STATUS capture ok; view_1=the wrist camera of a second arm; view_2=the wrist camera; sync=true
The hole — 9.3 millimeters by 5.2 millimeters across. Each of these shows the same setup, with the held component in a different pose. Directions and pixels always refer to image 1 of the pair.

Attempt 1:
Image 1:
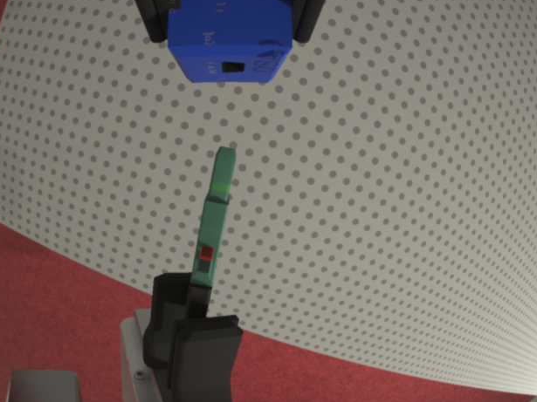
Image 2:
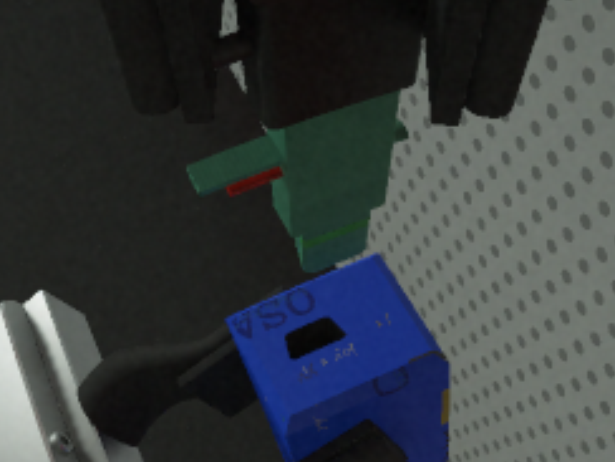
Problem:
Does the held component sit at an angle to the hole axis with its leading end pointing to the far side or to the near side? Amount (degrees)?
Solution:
3° to the near side
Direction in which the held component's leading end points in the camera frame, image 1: [0.20, -0.92, -0.34]

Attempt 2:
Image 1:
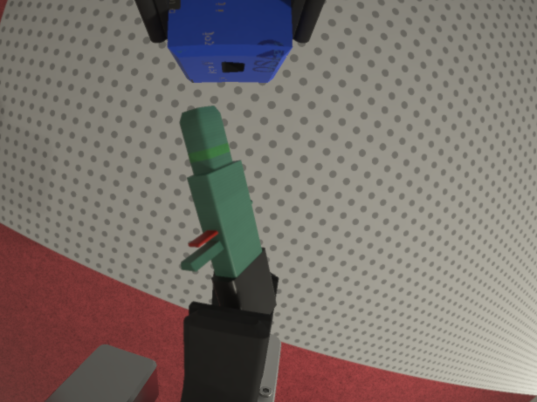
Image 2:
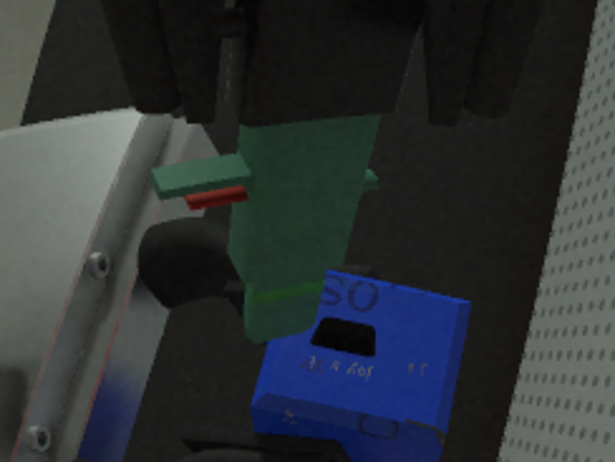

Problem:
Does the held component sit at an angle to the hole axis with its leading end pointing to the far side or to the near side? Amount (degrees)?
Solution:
4° to the near side
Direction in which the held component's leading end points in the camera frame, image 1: [-0.24, -0.90, -0.36]

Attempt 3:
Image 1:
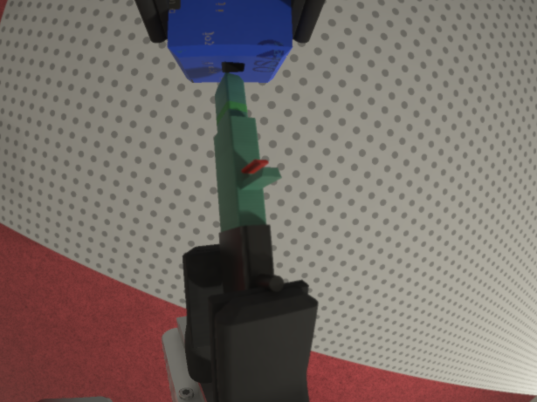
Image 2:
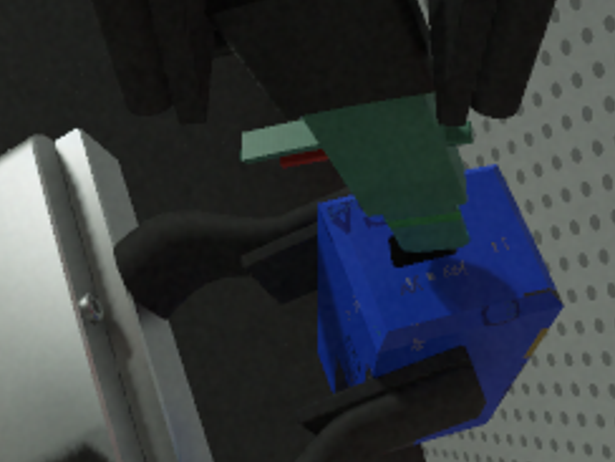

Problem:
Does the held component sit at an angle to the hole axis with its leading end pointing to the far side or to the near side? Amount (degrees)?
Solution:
20° to the far side
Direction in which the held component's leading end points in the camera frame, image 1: [-0.08, -1.00, 0.04]
